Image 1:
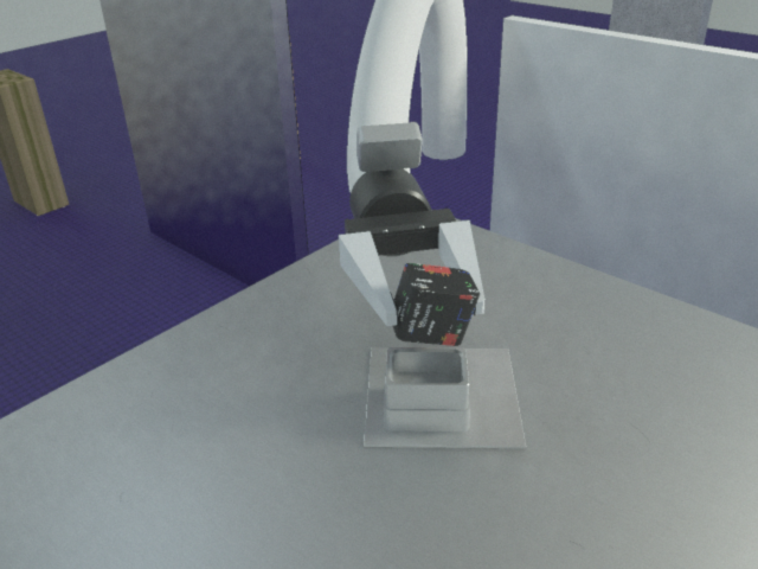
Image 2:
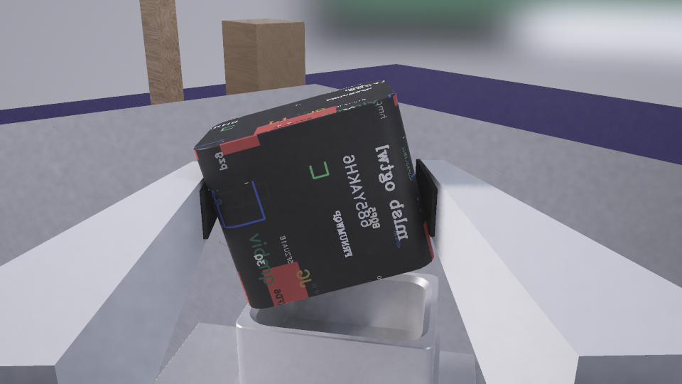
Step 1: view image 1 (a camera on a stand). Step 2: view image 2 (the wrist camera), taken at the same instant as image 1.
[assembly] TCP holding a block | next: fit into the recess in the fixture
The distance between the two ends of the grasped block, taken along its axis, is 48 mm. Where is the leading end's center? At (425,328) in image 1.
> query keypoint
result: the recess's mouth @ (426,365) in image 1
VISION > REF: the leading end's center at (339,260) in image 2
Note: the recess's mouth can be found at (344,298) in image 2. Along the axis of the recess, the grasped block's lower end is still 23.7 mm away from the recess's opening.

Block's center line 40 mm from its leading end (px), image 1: (439,288)
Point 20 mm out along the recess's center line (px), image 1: (427,345)
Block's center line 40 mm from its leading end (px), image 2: (303,138)
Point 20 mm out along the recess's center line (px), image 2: (344,247)
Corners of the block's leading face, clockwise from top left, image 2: (260,256), (416,216), (438,264), (245,314)
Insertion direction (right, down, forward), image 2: [0.00, 0.94, 0.35]
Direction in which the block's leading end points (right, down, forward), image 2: [0.26, 0.92, 0.30]
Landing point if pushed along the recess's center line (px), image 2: (339,325)
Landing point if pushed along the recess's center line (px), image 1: (424,352)

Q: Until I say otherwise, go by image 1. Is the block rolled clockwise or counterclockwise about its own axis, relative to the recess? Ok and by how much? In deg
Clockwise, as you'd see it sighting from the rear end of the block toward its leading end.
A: Counterclockwise, 13.0 deg

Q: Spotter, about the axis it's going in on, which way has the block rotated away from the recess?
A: Counterclockwise

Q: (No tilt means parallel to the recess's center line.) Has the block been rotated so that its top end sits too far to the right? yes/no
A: yes

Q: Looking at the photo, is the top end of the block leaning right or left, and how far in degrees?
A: Right, 15.3°

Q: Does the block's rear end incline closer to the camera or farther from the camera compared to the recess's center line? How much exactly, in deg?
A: Farther, 1.4 deg

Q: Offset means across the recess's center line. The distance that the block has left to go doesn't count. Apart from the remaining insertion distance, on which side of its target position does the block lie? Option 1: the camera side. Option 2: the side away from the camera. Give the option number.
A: 2

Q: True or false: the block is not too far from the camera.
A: False

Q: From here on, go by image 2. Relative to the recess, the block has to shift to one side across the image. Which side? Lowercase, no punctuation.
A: right

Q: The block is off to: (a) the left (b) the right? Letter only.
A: a
